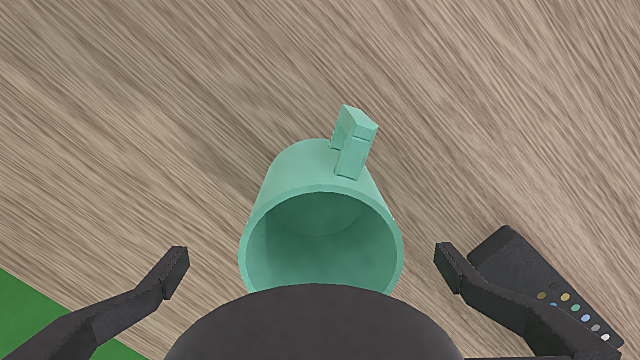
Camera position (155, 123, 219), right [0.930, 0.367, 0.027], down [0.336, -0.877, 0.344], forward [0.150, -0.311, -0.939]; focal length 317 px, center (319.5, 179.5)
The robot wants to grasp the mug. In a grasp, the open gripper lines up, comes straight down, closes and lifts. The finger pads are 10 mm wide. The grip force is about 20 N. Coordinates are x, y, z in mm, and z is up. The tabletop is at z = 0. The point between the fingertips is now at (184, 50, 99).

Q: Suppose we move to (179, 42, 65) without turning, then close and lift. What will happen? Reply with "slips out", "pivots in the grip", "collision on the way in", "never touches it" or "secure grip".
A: secure grip

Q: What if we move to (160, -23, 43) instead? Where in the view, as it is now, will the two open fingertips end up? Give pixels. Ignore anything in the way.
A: (157, 285) and (320, 282)

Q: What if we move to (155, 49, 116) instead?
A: (97, 262) and (384, 257)

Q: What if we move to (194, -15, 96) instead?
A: (181, 358) and (389, 353)

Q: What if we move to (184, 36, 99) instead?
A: (181, 280) and (419, 276)

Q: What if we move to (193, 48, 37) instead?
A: (238, 205) and (409, 203)

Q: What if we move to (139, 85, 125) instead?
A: (42, 168) and (394, 165)

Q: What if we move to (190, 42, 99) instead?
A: (198, 274) and (437, 270)

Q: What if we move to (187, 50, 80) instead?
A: (209, 235) and (426, 232)
